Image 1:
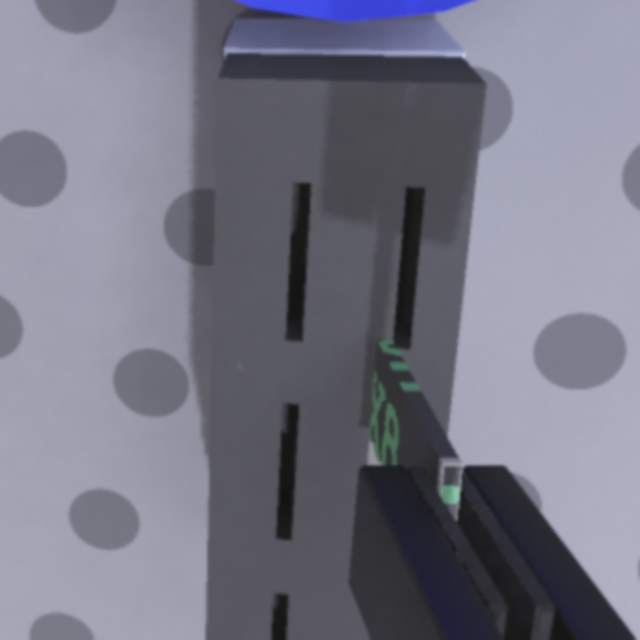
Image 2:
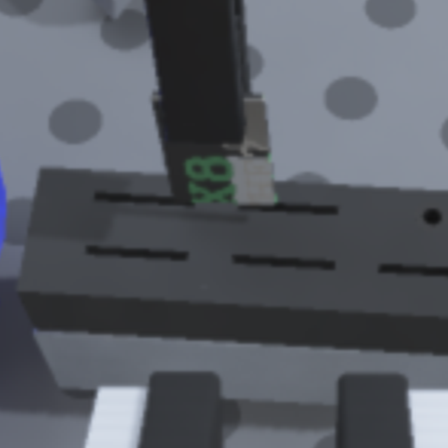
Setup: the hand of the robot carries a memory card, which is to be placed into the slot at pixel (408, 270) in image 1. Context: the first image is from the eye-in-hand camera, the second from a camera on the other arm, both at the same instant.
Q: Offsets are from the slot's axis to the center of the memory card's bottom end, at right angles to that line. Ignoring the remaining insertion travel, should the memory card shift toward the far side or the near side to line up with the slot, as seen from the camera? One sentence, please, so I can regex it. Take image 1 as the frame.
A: It should shift toward the near side.
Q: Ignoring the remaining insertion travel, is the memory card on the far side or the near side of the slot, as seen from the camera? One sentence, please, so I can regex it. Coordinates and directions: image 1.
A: It is on the far side.
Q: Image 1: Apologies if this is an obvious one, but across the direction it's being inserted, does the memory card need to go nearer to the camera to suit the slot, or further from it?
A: nearer
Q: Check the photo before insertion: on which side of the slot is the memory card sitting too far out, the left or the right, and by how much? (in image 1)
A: The left, 8.0 mm
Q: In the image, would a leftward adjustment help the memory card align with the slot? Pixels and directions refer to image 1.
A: No
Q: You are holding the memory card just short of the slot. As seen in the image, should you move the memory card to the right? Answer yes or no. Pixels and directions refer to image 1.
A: Yes
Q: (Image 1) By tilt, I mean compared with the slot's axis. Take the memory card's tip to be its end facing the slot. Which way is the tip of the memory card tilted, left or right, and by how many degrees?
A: Left, 8 degrees
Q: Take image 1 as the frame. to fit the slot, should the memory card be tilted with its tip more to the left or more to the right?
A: right
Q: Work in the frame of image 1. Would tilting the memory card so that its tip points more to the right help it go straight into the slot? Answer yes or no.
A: yes
